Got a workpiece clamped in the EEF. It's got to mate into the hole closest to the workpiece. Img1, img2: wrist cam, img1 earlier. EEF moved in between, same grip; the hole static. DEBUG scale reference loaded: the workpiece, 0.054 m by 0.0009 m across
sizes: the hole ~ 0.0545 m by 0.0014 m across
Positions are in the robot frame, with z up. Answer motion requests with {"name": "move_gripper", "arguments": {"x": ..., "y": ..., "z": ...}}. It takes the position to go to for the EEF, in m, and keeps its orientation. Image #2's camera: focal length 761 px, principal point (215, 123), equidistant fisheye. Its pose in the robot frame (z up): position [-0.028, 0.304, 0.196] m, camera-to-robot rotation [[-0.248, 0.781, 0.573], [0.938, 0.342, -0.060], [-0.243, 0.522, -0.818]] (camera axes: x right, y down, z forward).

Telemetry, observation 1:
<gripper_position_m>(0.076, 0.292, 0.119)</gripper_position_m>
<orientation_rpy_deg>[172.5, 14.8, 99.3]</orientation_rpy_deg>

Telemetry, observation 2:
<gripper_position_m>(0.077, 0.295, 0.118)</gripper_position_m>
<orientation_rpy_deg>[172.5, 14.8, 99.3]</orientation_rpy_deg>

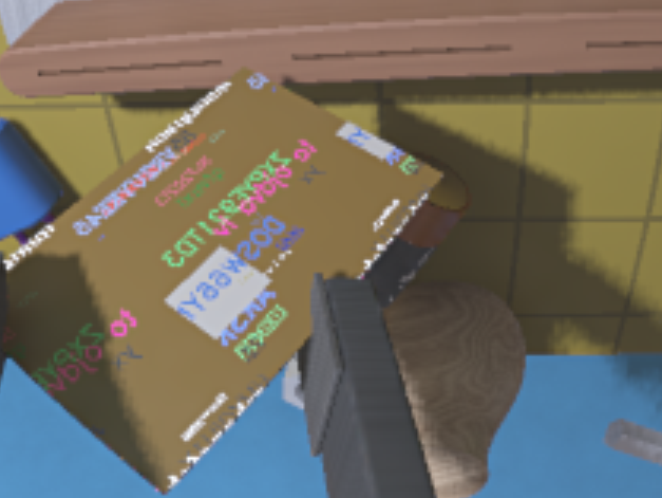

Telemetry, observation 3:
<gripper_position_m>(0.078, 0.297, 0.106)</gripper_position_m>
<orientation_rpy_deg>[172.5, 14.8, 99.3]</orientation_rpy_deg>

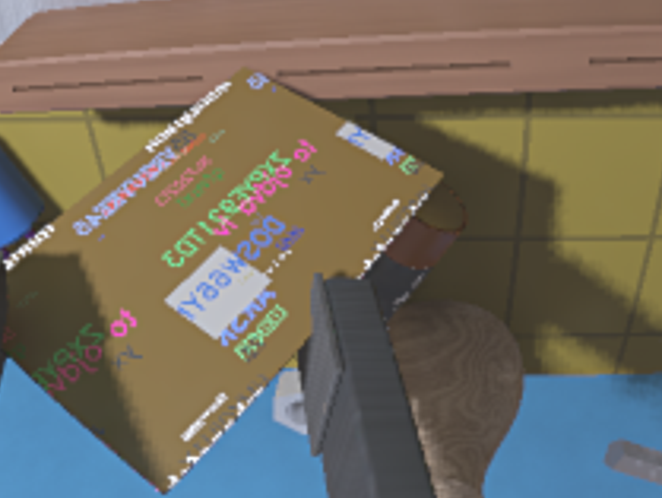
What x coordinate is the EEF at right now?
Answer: 0.078 m
